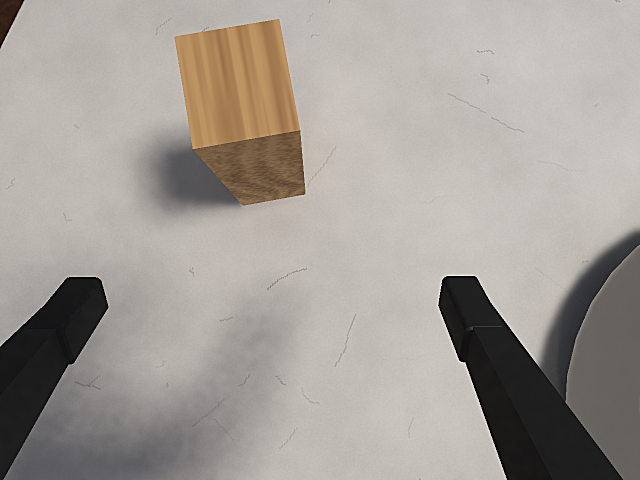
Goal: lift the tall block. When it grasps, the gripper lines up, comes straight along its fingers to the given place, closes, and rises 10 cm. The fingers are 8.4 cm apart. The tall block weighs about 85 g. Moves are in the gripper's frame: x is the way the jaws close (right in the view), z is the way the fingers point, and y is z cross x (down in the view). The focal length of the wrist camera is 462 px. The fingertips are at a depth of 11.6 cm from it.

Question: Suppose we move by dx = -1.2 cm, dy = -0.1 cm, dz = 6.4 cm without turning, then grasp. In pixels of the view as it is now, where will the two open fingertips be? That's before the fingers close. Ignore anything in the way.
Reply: [139, 187] and [366, 187]

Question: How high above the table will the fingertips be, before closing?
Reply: 8.2 cm

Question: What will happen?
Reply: The fingers miss it, and close on air.

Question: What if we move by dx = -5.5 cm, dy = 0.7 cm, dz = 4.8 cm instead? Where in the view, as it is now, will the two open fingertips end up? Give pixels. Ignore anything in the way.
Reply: [4, 228] and [247, 228]

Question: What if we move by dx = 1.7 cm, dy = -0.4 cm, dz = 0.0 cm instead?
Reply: [172, 280] and [509, 279]

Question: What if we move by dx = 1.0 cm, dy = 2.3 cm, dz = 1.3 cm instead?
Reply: [173, 328] and [453, 327]

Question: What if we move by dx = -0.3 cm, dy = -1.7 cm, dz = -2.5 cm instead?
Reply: [18, 295] and [469, 293]
